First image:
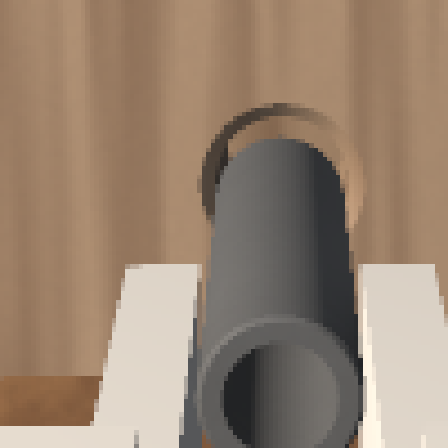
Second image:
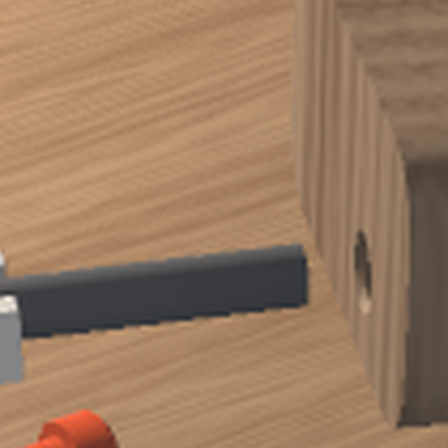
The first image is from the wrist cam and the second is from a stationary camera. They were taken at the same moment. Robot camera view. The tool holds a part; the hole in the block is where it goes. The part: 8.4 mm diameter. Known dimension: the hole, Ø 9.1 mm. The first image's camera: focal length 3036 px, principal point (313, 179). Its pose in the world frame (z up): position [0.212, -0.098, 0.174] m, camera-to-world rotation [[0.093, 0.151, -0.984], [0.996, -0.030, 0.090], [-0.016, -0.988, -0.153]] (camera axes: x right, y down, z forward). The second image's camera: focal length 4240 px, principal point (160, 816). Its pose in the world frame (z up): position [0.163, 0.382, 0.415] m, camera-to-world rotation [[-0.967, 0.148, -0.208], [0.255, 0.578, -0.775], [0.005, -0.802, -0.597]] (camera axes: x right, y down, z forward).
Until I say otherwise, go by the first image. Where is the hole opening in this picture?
(282, 185)
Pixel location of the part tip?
(280, 201)
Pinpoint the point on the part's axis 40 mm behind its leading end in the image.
(280, 356)
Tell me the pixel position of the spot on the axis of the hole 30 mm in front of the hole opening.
(274, 266)
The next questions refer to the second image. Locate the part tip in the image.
(303, 274)
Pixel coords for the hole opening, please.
(363, 271)
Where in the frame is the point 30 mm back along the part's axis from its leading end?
(76, 301)
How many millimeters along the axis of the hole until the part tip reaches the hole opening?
7.9 mm
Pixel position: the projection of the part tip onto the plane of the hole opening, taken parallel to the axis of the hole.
(363, 270)
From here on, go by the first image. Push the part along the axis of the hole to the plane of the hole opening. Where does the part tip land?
(282, 182)
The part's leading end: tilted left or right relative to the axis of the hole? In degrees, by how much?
Left, 1 deg
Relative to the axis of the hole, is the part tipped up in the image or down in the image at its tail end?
Down
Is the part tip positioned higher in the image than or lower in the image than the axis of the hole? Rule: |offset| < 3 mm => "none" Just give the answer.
none
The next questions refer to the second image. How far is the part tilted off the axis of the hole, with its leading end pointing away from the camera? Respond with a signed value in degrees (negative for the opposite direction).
0
